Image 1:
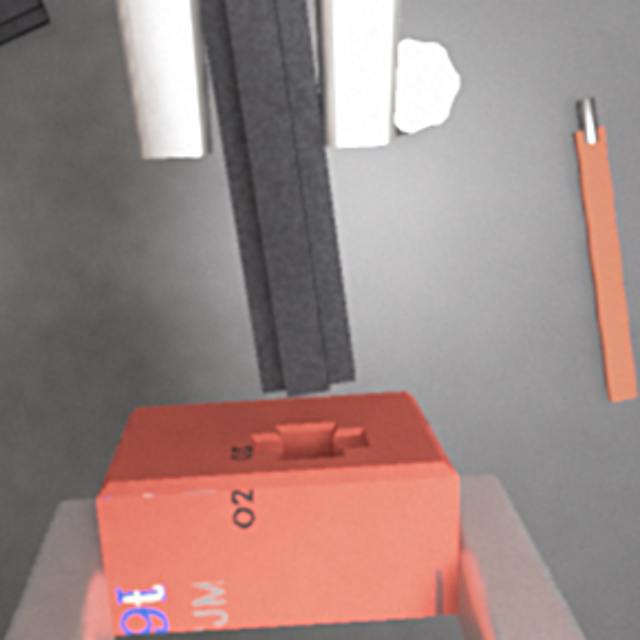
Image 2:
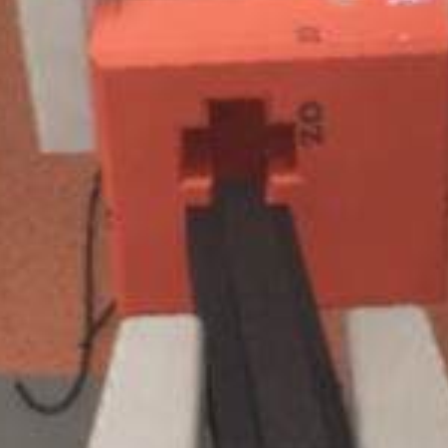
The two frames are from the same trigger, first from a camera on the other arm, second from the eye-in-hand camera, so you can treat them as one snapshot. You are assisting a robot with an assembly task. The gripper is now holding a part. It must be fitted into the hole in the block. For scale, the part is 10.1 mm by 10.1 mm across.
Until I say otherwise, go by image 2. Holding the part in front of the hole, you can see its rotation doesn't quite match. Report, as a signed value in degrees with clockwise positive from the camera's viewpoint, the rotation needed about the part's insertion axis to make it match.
-4 degrees
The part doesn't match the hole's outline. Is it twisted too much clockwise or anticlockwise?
clockwise
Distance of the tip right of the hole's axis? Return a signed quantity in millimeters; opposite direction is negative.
-0.3
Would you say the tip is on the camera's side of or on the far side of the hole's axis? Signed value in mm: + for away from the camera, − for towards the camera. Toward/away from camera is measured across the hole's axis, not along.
5.2
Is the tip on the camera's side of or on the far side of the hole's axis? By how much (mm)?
5.2 mm to the far side
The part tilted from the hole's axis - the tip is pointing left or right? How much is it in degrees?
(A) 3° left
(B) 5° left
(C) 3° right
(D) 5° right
B
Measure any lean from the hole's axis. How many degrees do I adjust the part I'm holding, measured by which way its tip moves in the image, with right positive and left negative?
5°
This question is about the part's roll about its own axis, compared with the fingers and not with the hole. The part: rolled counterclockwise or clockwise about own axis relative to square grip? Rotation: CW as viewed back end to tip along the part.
clockwise
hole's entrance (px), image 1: [308, 440]
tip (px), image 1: [309, 382]
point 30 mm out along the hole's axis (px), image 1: [294, 145]
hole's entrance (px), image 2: [239, 154]
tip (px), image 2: [236, 224]
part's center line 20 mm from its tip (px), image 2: [259, 334]
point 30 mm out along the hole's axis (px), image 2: [240, 313]
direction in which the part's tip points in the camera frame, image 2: [-0.10, -0.51, 0.85]
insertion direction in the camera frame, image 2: [-0.01, -0.51, 0.86]
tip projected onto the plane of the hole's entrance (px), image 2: [236, 201]
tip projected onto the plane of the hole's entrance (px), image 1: [311, 426]
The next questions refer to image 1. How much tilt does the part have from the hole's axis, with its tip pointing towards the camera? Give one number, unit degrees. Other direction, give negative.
0
